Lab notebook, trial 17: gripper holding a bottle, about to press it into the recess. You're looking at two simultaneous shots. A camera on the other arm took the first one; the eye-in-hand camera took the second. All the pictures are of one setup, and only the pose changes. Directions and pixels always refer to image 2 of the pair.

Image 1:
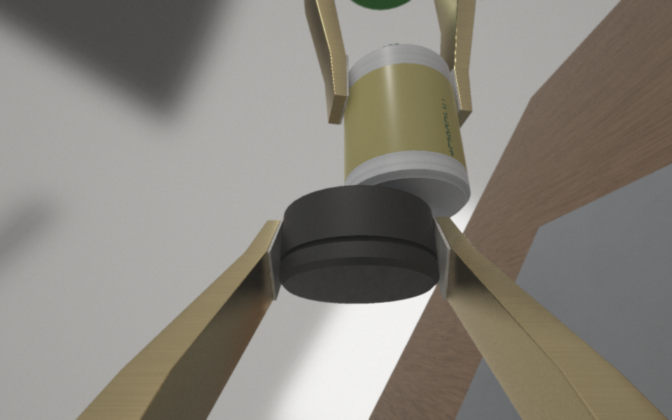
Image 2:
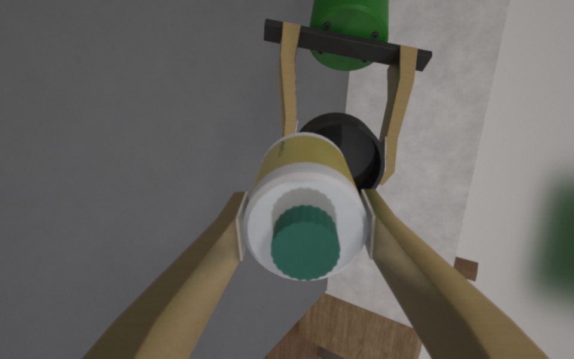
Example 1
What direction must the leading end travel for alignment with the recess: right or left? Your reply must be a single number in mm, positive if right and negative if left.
19.0

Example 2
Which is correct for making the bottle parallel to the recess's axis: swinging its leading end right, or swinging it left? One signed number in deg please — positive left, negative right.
0

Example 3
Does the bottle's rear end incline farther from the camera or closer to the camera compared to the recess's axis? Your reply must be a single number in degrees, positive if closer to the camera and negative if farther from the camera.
0

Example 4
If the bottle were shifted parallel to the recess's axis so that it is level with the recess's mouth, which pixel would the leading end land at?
(303, 168)

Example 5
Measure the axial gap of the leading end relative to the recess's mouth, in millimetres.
7.7 mm

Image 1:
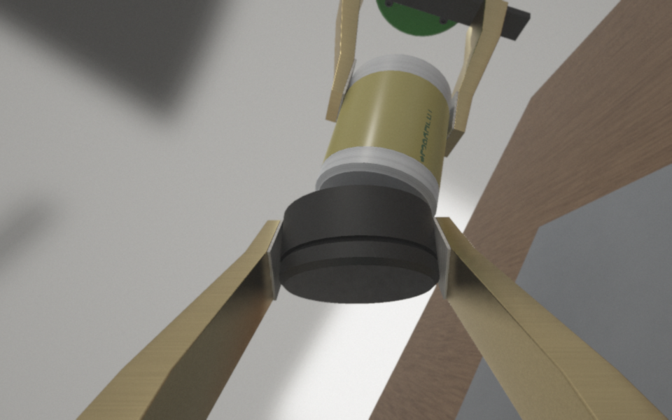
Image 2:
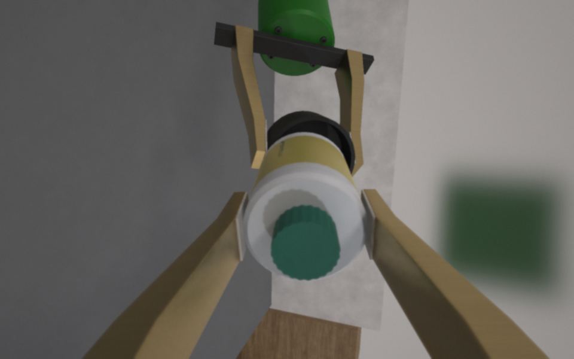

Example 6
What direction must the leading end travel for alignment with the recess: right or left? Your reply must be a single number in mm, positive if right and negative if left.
6.8

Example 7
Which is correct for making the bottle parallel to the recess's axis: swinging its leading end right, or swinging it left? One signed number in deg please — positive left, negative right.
14

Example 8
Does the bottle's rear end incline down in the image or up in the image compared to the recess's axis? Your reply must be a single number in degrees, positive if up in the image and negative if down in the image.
-3

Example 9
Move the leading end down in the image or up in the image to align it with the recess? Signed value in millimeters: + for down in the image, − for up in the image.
-3.4

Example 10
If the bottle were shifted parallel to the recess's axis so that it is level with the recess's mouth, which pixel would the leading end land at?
(299, 169)

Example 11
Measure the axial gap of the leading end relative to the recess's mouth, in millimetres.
8.0 mm

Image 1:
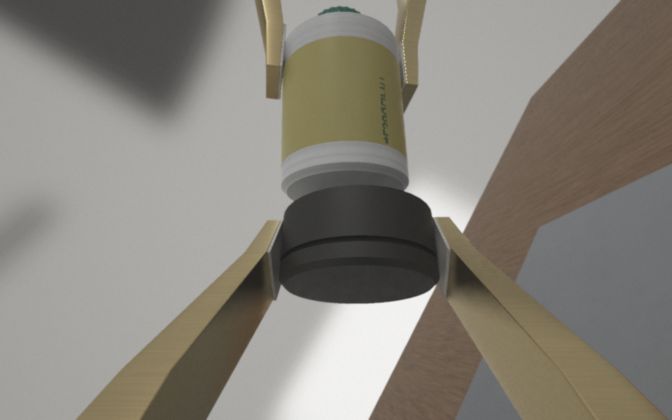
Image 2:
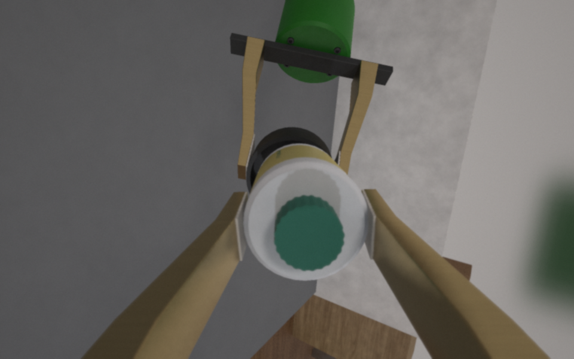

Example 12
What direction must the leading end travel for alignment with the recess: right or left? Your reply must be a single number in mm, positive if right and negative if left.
-4.4

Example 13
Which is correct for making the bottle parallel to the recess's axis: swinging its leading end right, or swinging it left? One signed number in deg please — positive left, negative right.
-3

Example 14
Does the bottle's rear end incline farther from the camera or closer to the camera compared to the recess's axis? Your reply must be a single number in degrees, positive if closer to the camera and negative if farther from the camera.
9

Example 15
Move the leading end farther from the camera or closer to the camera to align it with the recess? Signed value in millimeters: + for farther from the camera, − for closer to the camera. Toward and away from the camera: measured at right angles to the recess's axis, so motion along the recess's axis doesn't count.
1.4

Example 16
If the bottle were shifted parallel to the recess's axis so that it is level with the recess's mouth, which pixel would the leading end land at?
(298, 178)

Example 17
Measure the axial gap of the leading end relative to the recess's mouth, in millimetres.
10.5 mm
